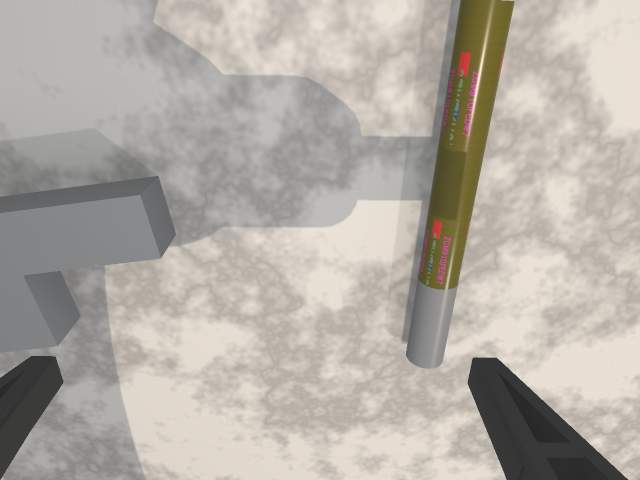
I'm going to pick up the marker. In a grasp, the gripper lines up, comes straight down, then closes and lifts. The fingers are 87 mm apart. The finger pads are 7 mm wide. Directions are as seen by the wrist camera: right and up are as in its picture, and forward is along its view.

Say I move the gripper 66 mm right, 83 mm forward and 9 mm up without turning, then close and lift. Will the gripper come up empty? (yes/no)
yes

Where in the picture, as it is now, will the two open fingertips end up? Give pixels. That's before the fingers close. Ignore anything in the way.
(348, 287) and (568, 288)

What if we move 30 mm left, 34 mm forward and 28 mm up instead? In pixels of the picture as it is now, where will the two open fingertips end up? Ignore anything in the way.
(23, 237) and (327, 239)

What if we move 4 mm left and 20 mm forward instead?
(89, 346) and (428, 348)
